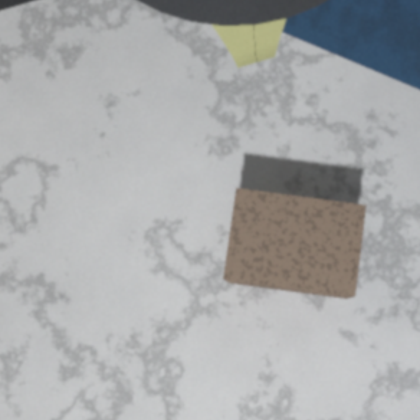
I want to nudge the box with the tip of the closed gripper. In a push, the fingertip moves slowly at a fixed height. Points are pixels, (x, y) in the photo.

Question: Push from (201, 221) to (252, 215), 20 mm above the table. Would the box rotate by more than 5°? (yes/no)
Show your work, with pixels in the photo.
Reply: In the photo, it goes mostly right.
The center of mass is at (294, 246).
The push's line passes above the center of mass.
Pushing right, above the center of mass, turns it clockwise.
Answer: yes
